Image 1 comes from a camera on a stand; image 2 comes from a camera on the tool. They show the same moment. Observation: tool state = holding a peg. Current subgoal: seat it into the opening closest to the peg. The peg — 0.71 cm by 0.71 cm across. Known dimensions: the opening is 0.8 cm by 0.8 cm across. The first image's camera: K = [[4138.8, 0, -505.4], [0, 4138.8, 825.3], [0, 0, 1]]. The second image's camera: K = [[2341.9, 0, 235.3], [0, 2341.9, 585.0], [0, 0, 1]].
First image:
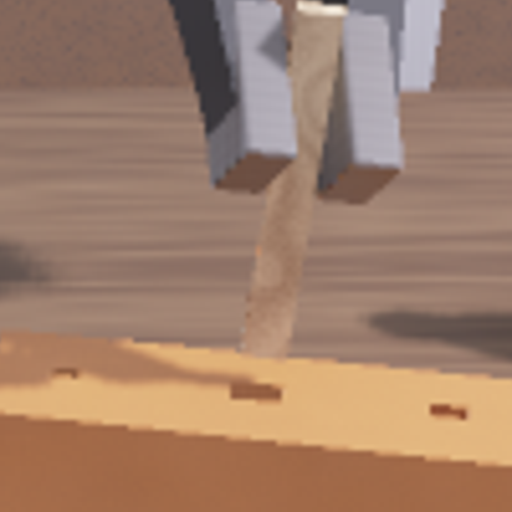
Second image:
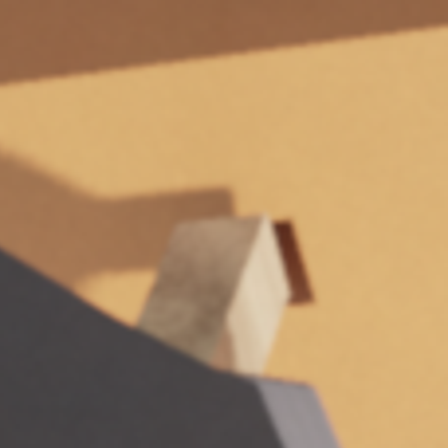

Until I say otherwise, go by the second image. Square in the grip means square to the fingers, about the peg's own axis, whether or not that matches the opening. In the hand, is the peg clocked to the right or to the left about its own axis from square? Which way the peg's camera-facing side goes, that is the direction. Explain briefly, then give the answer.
Across its tip, its midline runs from (189, 263) to (277, 253)
Square in the fingers, that would run from (197, 279) to (269, 237)
So it's rolled about 25° to the right
Answer: right

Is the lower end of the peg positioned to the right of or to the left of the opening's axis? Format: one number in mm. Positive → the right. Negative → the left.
-1.9

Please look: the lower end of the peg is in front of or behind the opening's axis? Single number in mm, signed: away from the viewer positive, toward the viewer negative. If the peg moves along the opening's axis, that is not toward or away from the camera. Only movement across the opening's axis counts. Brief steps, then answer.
The second image: tip at (233, 258), opening at (256, 266)
The first image: tip at (264, 352), opening at (256, 392)
Let g be the gap along the axis, d the offset away from the second image's camera, and s the offset to the right in the second image
s ≈ -1.9 mm
In the second image it looks 0.1 mm out along the axis: 0.6 g + 0.8 d + 0.01 s = 0.1
In the first image it looks 6.2 mm out along the axis: 0.95 g - 0.28 d - 0.17 s = 6.2
Solving: g = 5.1 mm, d = -3.7 mm
Answer: -3.7

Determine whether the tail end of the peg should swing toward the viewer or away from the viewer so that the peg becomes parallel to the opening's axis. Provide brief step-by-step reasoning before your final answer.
Tip at (233, 258)
10 mm back along its center line: (205, 331)
If it were straight, that would be at (202, 336)
The difference has a component of 5.9 px toward the viewer
At about 10.78 px/mm, that's 5.9 / 10.78 = 0.5 mm
Its tail end leans asin(0.5 / 10) = 3° that way, so its tip points away from the viewer
Answer: away
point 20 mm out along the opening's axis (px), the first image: (272, 268)
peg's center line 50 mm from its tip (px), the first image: (317, 33)
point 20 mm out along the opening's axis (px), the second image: (196, 424)
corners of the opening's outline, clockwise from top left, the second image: (194, 228), (292, 218), (317, 304), (221, 313)
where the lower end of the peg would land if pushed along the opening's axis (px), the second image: (248, 220)
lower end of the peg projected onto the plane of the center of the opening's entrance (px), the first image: (260, 383)

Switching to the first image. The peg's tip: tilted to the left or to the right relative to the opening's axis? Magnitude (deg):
left, 2°

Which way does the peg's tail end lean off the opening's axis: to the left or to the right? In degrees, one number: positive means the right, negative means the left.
2

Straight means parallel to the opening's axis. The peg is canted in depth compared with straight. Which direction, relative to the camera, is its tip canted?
Toward the camera
